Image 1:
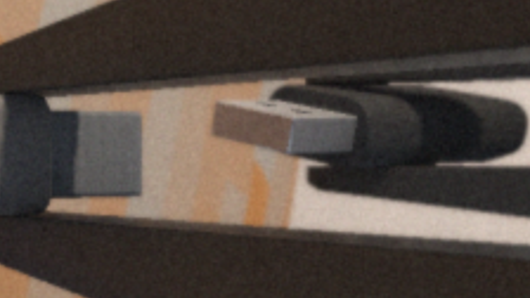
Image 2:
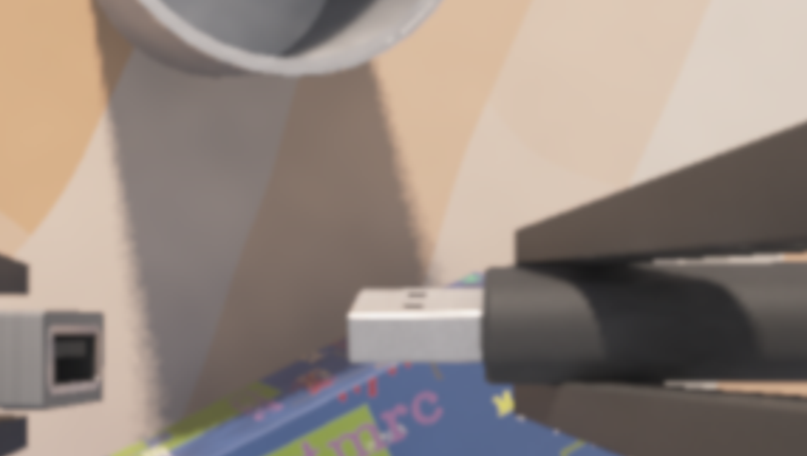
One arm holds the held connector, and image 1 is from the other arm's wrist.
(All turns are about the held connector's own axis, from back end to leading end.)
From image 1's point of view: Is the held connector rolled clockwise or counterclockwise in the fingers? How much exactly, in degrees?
12° clockwise
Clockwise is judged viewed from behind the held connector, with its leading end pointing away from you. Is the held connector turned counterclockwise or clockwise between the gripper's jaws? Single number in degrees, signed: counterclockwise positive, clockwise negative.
+12
